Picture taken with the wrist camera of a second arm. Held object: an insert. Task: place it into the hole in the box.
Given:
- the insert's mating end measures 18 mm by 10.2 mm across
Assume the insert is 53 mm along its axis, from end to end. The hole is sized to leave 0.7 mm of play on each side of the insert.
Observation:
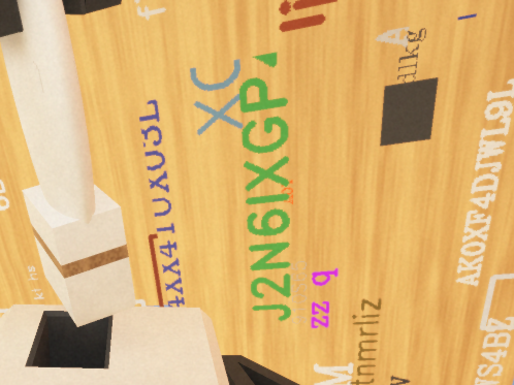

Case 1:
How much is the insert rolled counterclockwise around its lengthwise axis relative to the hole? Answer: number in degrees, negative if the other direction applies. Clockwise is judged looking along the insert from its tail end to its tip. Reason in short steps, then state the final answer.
Across its tip, its midline runs from [62, 302] to [115, 284]
Matched to the hole, that would run from [60, 297] to [116, 289]
So it's rolled about 22° counterclockwise
Answer: 22
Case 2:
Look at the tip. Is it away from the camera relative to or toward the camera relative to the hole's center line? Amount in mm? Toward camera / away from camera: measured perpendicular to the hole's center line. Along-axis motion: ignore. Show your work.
Tip at [88, 293], hole at [73, 336]
Gap along the axis ≈ 6.8 mm
Pushed straight in, it lands at [89, 329]
Its miss has a component of 7.1 px away from the camera
Scale that way ≈ 2.61 px/mm
Offset = 7.1 / 2.61 = 2.7 mm
Answer: 2.7 mm away
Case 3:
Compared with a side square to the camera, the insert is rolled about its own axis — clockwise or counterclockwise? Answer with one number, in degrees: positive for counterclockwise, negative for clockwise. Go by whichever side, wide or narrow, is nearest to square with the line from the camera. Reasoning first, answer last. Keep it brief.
Across its tip, its midline runs from [62, 302] to [115, 284]
Square to the camera, that would run from [60, 299] to [116, 287]
So it's rolled about 13° counterclockwise
Answer: 13
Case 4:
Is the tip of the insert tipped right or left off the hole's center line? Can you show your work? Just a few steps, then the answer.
Tip at [88, 293]
30 mm back along its center line: [47, 106]
If it were straight, that would be at [85, 98]
The difference has a component of 37.7 px left
At about 7.16 px/mm, that's 37.7 / 7.16 = 5.3 mm
Its tail end leans asin(5.3 / 30) = 10° that way, so its tip points right
Answer: right
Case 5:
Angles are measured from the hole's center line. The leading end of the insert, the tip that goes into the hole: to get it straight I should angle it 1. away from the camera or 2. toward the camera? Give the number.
2
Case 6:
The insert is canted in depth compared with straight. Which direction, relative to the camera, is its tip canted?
Away from the camera
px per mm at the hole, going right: 5.8
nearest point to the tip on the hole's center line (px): [71, 300]
